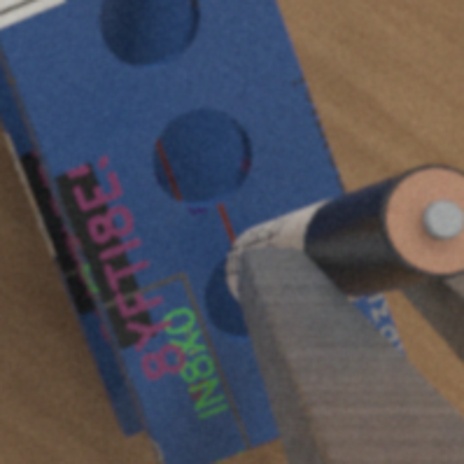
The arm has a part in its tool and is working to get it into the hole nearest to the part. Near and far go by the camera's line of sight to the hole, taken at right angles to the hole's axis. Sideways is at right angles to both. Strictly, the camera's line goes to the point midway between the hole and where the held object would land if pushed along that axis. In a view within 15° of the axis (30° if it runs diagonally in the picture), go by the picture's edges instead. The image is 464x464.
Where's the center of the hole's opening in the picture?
[253, 295]

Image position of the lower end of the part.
[270, 271]

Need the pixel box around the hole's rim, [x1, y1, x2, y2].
[204, 246, 303, 342]

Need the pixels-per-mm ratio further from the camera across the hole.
8.1

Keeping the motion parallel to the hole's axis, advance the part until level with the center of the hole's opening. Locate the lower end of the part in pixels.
[242, 255]

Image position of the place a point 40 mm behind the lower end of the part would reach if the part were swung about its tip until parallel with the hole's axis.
[421, 354]

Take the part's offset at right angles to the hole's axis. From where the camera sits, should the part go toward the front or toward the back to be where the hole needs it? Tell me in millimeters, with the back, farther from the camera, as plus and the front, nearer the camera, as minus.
+3.8 mm

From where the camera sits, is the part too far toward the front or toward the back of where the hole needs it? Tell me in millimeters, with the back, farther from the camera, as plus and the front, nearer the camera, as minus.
-3.8 mm

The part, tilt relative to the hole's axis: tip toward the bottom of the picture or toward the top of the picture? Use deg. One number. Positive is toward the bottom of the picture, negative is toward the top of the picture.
14.6

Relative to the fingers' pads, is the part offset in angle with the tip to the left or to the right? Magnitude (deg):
Right, 0.3°

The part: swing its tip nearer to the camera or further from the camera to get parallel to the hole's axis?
Nearer

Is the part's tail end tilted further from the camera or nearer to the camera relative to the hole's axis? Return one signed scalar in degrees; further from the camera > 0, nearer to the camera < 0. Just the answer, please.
-8.9

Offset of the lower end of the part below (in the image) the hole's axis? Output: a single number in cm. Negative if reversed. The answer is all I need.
-0.34
